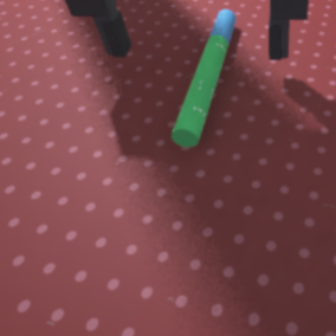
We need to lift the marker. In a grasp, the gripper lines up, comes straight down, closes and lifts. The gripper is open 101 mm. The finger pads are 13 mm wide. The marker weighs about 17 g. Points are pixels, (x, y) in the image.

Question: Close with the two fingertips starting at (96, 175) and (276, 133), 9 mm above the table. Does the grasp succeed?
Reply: No.
